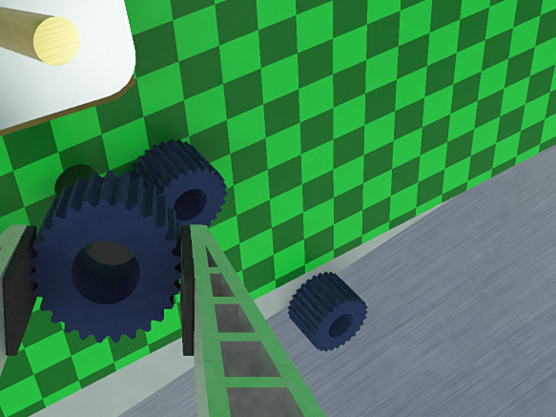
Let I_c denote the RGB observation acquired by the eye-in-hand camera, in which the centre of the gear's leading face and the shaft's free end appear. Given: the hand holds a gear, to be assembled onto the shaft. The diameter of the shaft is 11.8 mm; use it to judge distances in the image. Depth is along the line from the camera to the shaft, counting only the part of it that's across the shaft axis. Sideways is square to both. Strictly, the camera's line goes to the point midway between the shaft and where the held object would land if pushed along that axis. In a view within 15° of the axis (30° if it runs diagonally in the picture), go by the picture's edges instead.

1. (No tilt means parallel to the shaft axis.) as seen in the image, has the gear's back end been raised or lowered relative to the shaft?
it's been lowered.
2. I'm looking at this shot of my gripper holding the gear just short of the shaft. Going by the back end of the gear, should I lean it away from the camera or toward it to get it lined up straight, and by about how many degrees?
Away from the camera, 20°
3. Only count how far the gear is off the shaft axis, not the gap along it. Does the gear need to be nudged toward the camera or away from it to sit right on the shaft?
Toward it
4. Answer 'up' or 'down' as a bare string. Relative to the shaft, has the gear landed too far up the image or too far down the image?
down
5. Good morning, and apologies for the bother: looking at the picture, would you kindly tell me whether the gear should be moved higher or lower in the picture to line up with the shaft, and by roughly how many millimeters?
Higher, by 34.3 mm
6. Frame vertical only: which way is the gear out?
Toward the bottom
